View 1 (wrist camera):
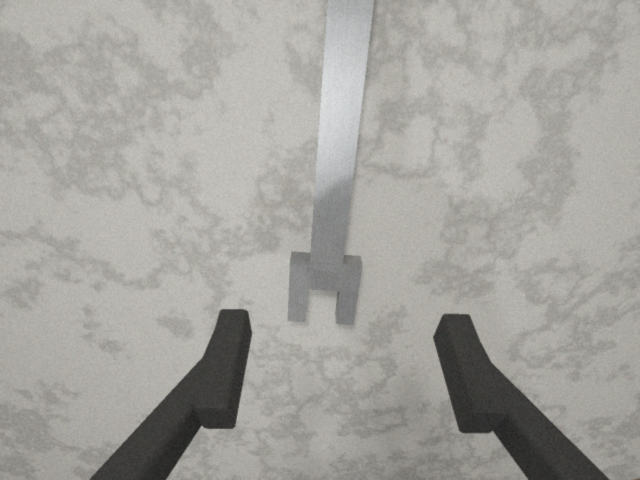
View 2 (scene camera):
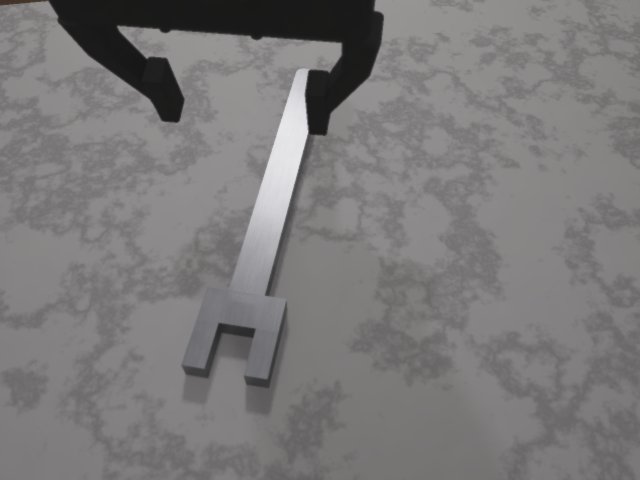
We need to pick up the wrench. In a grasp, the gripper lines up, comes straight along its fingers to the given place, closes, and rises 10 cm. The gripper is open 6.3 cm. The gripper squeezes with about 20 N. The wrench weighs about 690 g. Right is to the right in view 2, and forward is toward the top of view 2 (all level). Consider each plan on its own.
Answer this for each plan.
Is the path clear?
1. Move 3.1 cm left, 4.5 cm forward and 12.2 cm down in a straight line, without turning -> No.
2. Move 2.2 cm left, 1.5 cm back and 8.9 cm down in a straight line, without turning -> Yes.
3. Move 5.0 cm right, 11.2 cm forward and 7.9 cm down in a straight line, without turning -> Yes.
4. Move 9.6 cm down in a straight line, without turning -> Yes.
